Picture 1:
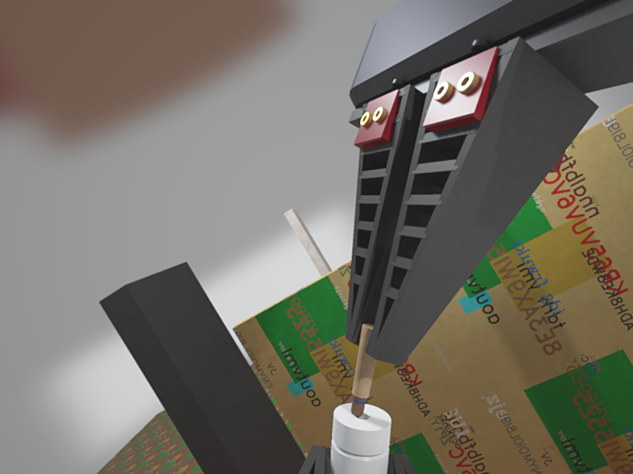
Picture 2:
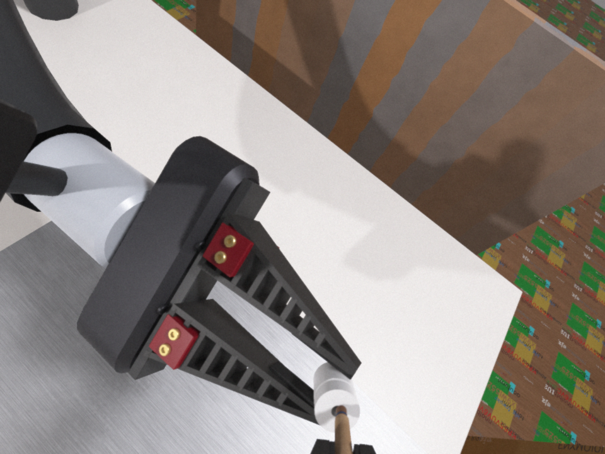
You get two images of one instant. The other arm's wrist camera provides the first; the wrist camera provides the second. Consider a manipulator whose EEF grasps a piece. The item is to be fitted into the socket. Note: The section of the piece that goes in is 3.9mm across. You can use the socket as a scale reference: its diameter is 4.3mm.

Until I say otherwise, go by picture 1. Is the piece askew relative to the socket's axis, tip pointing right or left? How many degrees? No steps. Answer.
Left, 6.1°
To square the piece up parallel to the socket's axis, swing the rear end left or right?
Left
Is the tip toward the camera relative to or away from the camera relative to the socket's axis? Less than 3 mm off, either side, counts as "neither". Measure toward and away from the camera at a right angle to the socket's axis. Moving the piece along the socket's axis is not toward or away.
neither
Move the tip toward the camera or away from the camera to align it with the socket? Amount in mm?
Toward, 0.5 mm
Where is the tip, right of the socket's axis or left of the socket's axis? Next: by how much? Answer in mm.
Left, 1.6 mm
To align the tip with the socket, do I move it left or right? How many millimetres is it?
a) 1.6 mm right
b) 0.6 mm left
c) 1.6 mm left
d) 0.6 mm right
a
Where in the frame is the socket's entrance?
[362, 415]
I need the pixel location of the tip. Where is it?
[356, 413]
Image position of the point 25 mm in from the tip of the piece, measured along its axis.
[372, 329]
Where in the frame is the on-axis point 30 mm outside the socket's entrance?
[369, 313]
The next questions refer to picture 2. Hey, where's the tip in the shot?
[341, 409]
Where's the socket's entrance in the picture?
[337, 411]
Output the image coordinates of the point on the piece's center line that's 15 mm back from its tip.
[342, 440]
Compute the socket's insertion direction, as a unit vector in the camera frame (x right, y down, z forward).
[0.01, -0.08, 1.00]
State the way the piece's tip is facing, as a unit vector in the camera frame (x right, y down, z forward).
[0.07, -0.16, 0.98]
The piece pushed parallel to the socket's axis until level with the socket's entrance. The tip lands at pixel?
[341, 408]
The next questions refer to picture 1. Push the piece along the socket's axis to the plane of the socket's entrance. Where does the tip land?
[356, 414]
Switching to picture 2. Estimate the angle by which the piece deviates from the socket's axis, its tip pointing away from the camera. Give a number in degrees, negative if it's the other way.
-4.2
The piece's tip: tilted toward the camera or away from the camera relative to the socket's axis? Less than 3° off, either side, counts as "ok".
Toward
